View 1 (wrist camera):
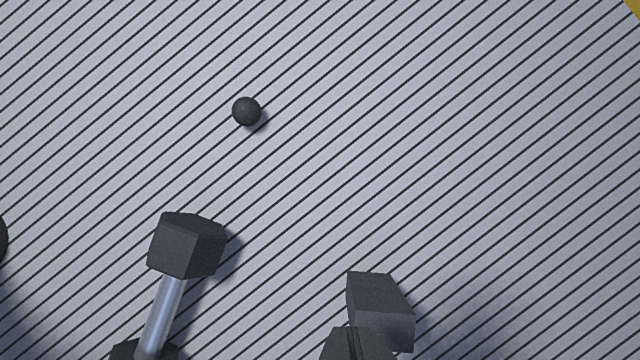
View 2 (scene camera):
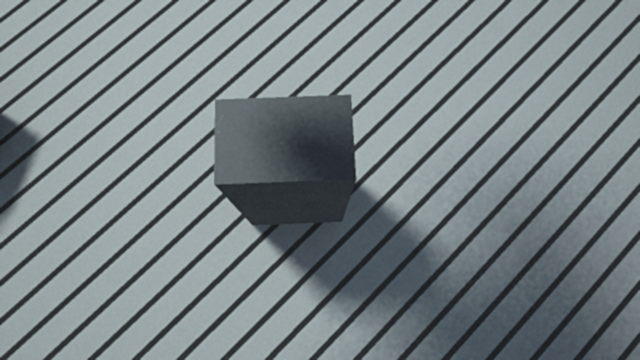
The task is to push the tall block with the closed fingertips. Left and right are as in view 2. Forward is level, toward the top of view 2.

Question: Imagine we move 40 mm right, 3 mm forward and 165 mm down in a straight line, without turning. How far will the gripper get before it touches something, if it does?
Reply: All the way
